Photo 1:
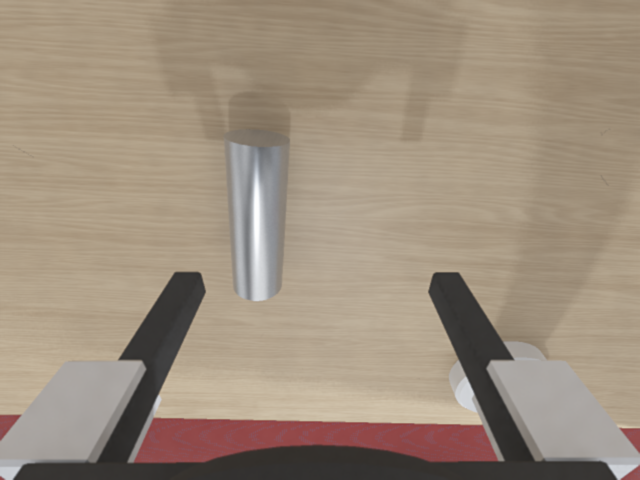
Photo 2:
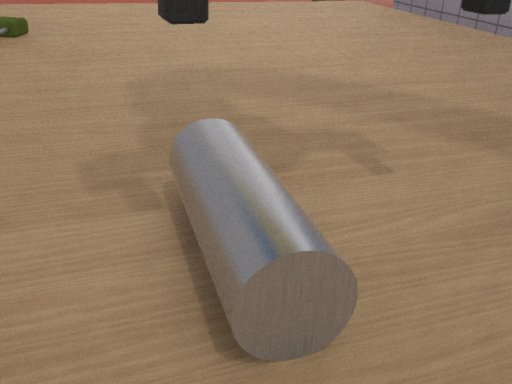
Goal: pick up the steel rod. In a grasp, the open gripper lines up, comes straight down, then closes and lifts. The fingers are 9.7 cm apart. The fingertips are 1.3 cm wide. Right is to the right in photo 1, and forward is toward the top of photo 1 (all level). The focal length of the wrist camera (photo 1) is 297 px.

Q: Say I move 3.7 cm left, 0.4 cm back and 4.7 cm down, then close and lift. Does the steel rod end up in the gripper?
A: No
